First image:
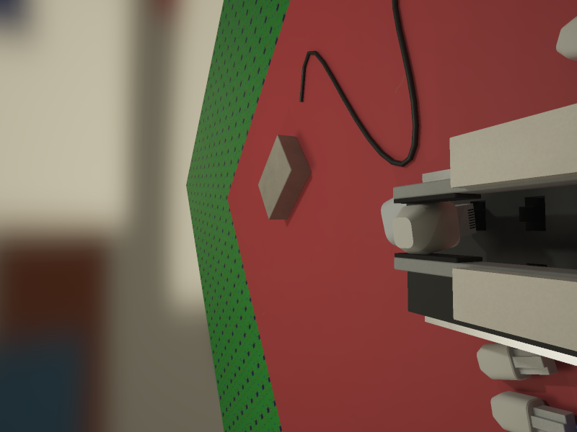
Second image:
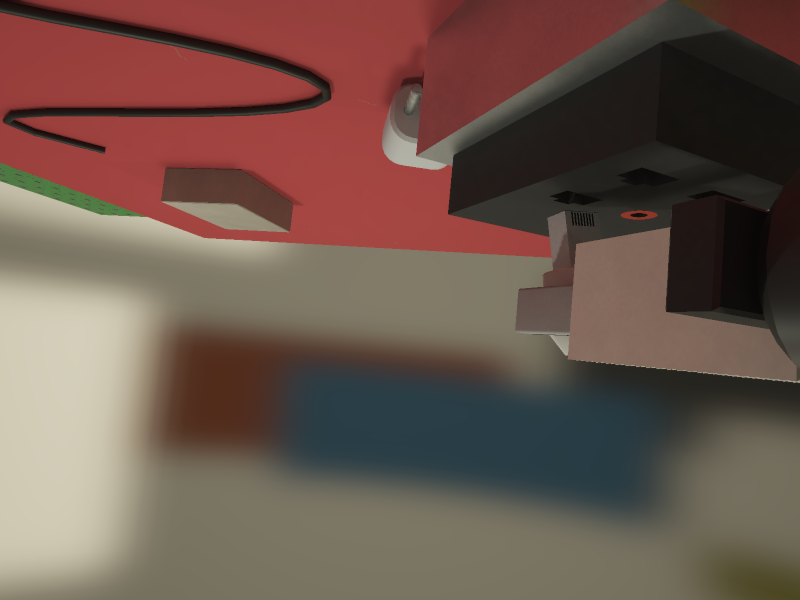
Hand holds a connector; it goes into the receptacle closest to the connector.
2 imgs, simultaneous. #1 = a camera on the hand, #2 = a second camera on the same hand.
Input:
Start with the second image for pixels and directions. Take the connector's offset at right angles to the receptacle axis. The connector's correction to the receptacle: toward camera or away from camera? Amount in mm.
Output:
Toward camera, 1.9 mm.
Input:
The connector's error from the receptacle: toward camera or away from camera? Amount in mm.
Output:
Away from camera, 1.9 mm.
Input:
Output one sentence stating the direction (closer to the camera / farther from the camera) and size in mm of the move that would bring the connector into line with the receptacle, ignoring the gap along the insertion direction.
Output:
Move it 1.9 mm closer to the camera.
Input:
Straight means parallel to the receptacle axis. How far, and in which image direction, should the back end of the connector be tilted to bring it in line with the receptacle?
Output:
10° to the left
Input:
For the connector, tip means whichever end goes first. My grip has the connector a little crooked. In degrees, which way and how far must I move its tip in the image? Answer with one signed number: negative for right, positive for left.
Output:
-10°
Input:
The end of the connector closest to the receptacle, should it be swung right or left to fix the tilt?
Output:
It should be swung right.
